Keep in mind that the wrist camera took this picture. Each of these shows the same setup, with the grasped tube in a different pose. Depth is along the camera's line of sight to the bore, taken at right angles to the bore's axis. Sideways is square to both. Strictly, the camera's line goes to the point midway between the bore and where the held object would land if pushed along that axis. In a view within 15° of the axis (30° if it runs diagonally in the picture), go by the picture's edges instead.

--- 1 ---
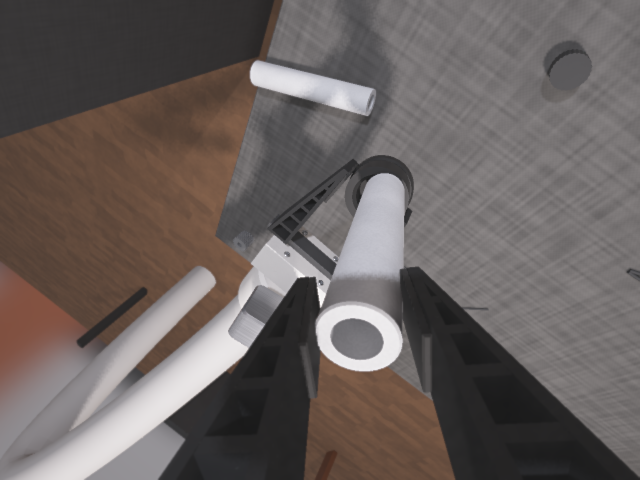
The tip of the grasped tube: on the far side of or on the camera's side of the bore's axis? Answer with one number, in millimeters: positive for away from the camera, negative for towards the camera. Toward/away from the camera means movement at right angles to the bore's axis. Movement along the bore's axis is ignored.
-5.7
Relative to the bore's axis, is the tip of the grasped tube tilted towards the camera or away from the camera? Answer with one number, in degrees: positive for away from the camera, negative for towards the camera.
2
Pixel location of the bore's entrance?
(375, 198)

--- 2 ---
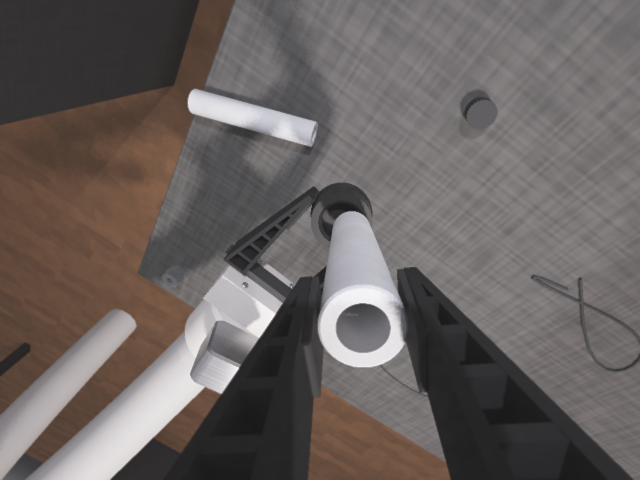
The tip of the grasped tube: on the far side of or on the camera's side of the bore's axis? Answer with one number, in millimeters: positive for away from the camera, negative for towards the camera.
3.4
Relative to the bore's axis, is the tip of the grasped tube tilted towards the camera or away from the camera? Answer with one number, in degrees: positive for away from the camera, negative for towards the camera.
8
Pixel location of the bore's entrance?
(341, 223)

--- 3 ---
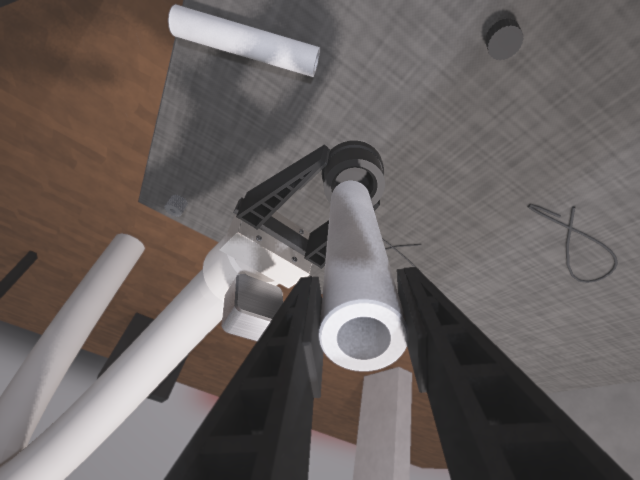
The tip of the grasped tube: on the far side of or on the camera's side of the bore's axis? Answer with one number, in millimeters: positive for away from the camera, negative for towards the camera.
0.0
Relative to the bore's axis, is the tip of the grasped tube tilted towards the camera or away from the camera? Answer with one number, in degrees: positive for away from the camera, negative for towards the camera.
16
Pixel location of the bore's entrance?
(354, 187)

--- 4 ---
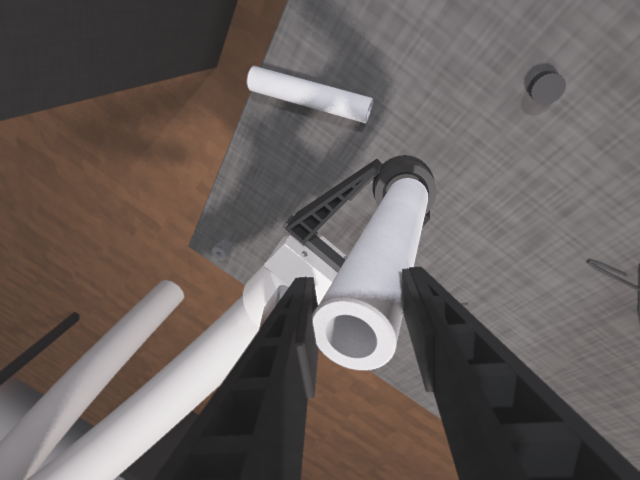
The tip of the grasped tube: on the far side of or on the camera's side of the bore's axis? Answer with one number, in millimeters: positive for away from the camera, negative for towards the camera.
-4.1
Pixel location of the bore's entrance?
(405, 194)

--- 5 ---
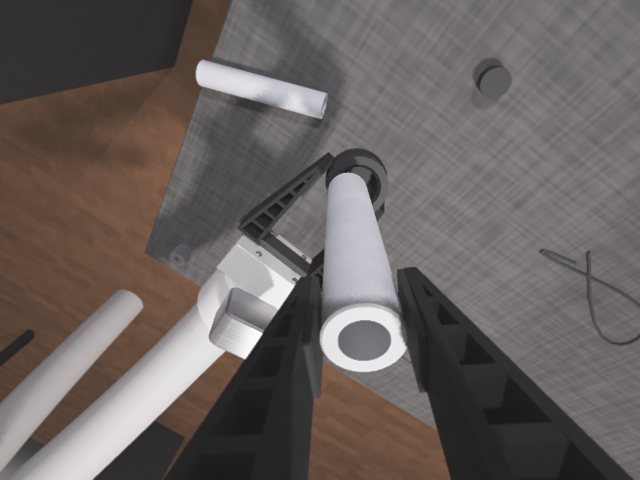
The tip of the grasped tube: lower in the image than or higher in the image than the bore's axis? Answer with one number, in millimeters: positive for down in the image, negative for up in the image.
-0.3
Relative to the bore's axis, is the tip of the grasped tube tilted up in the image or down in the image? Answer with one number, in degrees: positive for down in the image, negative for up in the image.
-3
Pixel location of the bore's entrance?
(357, 187)

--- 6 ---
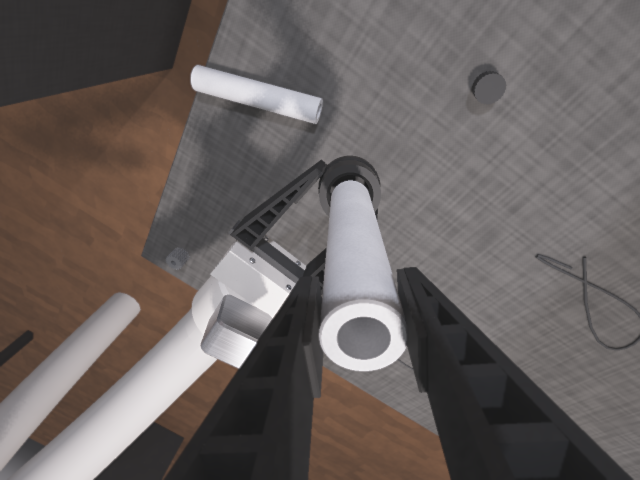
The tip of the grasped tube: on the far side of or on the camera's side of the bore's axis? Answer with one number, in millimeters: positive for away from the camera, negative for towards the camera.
0.0
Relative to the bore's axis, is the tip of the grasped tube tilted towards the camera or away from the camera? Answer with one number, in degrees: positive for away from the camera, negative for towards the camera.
0
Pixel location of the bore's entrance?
(349, 195)

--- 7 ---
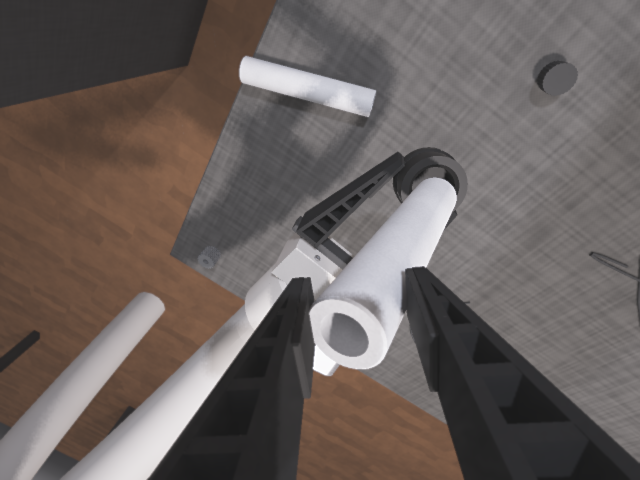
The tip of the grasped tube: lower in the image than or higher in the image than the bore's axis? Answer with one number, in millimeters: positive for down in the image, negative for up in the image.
2.1
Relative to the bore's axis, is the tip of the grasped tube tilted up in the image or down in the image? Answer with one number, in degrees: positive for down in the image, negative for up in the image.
-2
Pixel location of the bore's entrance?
(434, 189)

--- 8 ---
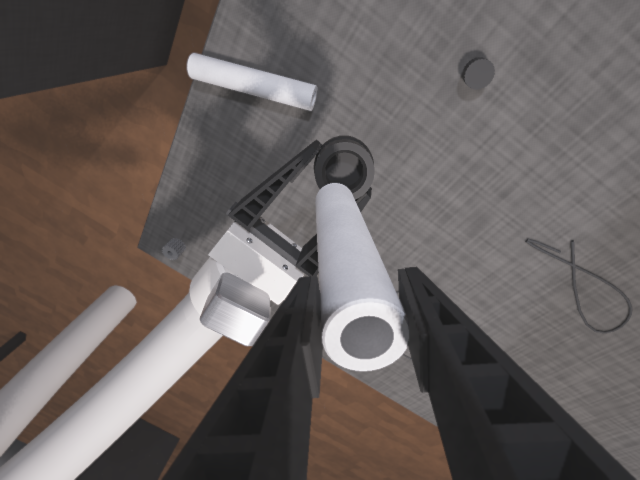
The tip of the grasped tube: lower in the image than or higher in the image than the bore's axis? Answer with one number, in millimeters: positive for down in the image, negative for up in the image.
12.9
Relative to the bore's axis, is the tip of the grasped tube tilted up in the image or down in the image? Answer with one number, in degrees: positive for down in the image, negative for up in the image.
1
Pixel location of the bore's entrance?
(344, 173)
